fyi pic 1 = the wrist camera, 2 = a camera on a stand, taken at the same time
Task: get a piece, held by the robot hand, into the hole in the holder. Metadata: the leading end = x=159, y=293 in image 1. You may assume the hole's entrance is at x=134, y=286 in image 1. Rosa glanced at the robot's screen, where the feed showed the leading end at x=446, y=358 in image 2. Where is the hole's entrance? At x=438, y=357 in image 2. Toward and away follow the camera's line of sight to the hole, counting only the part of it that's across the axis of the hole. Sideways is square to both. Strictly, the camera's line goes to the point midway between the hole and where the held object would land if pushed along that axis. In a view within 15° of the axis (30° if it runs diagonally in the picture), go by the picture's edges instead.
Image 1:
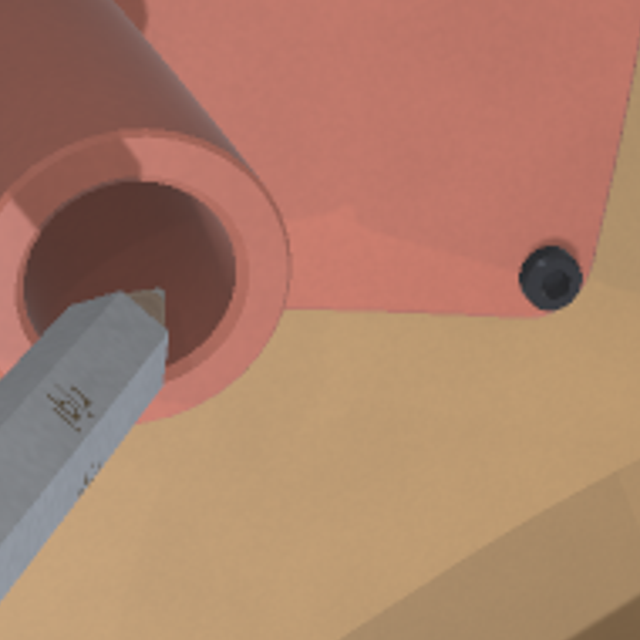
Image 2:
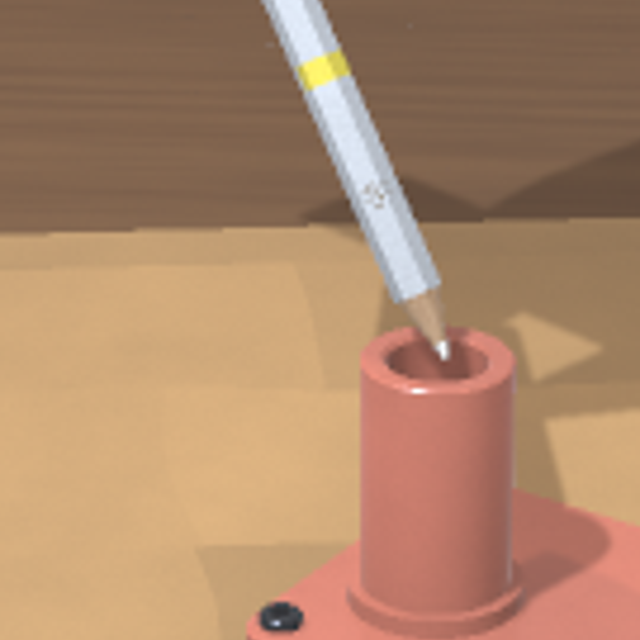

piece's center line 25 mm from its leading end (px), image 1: x=38, y=438
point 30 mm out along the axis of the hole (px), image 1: x=287, y=566
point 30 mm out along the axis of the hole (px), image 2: x=440, y=164
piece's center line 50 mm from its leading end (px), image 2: x=305, y=33
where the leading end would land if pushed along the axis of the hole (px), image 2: x=446, y=361
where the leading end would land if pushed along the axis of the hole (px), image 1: x=158, y=291

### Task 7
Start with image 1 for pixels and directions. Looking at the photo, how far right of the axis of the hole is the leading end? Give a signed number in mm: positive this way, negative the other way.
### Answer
1.2

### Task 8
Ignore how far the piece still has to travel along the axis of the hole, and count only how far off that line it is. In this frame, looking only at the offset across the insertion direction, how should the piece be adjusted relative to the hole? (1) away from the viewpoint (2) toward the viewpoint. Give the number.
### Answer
2

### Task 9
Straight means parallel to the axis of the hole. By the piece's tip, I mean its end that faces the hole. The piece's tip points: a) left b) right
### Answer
b

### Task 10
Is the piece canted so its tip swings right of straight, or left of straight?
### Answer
Right

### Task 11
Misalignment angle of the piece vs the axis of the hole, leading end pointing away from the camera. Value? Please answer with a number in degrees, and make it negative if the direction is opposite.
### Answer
25

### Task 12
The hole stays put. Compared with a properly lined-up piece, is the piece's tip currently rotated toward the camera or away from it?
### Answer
The tip is rotated 25° away from the camera.

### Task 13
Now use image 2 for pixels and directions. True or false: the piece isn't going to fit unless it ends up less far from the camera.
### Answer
False

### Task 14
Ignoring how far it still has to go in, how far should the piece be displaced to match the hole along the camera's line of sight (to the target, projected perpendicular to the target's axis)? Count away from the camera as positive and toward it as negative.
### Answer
+1.2 mm

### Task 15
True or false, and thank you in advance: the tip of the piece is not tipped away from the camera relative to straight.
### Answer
True

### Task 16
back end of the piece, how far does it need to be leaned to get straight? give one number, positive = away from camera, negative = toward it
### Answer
-25°
